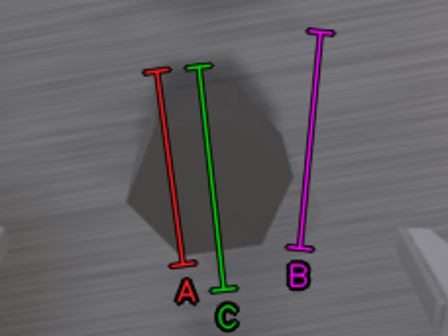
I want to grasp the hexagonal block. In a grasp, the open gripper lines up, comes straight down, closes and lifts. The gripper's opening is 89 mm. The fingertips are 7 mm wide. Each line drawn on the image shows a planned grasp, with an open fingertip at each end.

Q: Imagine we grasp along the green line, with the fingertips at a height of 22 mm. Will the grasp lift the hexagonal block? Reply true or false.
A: true
